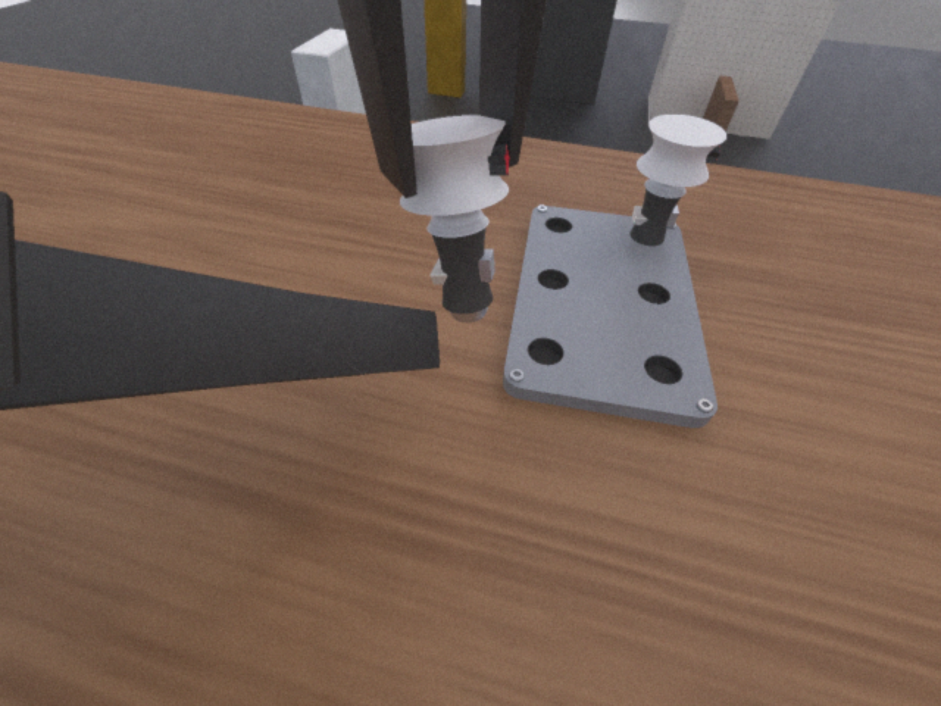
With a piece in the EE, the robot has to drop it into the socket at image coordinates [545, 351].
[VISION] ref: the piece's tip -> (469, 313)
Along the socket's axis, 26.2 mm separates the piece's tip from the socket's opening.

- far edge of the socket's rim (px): (546, 338)
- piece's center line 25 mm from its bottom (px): (461, 252)
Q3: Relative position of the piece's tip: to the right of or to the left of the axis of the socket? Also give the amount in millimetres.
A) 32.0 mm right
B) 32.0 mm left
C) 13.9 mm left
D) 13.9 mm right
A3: B
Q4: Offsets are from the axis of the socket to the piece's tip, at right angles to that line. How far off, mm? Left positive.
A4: 32.0 mm
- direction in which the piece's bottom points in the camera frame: [0.11, 0.78, 0.61]
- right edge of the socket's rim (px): (563, 353)
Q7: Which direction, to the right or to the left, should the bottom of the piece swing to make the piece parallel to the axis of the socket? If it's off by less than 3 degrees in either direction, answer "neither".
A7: left
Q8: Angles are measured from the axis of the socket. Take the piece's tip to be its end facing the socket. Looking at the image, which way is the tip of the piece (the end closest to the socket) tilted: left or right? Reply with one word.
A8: right
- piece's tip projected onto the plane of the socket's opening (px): (467, 358)
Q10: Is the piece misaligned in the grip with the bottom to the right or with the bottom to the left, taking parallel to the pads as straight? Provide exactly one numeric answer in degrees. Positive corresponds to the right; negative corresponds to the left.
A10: 0
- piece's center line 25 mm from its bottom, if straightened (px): (471, 259)
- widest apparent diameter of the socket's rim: 35 px
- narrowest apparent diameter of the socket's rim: 25 px
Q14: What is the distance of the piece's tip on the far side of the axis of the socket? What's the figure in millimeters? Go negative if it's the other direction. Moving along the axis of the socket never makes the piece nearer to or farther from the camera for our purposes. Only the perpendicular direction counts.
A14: -10.2
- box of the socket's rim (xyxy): [528, 338, 562, 364]
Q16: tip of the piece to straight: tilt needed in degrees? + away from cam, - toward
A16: +10°
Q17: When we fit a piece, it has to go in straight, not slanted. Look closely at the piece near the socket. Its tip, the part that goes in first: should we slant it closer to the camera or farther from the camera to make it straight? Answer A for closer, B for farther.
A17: B
